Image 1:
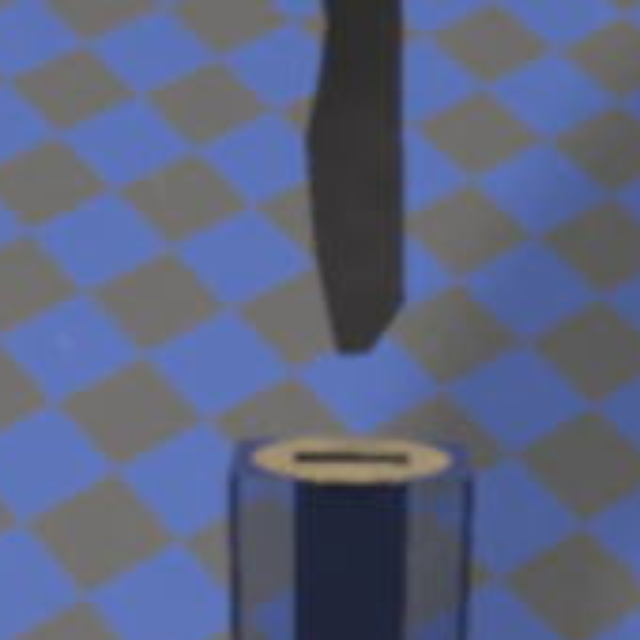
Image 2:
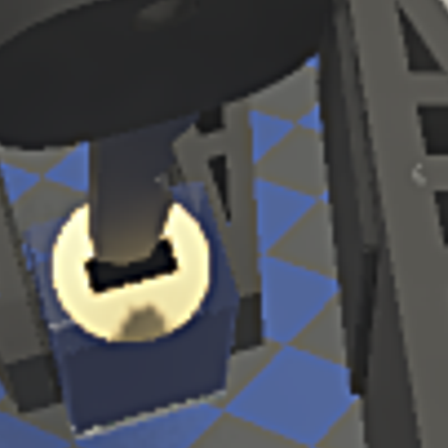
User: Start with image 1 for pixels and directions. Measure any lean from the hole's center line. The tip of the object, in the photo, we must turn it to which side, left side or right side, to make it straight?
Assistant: left
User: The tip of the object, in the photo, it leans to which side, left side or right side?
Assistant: right
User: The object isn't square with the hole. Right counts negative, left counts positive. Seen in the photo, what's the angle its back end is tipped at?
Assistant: 2°
